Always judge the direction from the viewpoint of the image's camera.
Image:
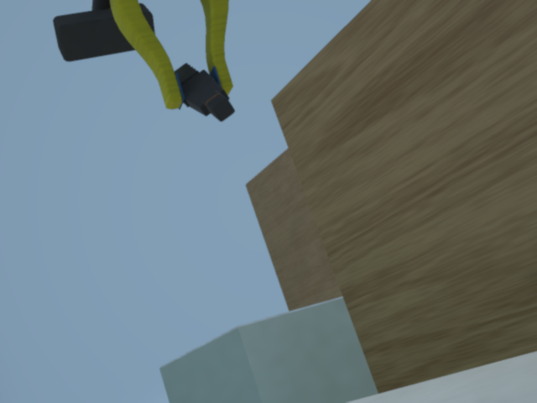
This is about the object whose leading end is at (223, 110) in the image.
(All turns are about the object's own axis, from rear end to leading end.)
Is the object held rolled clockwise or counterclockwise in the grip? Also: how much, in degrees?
26° counterclockwise
